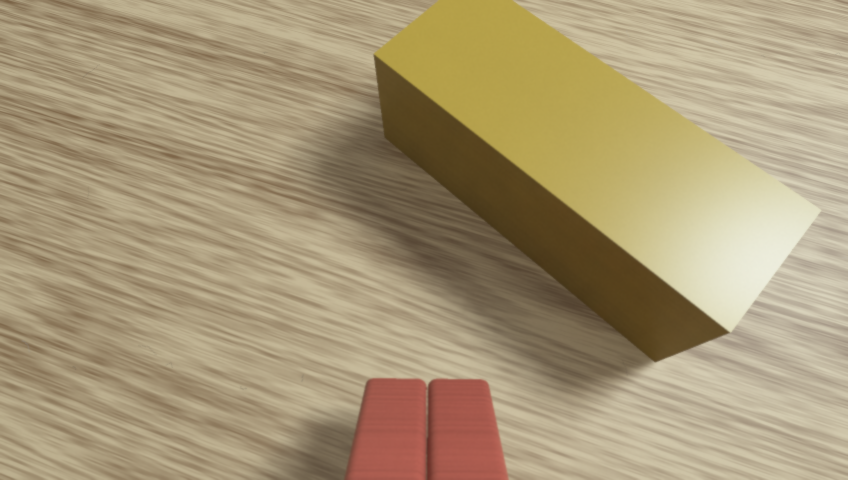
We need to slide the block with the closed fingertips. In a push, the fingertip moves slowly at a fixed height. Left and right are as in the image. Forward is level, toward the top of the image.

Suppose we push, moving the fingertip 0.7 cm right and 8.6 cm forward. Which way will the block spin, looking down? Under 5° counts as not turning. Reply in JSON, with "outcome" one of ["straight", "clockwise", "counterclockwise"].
{"outcome": "clockwise"}

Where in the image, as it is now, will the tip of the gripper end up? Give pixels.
(451, 105)

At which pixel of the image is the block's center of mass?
(563, 167)

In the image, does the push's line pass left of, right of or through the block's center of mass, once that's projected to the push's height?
Left of it

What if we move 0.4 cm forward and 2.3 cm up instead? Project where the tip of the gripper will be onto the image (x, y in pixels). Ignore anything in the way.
(427, 379)

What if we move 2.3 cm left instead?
(327, 411)
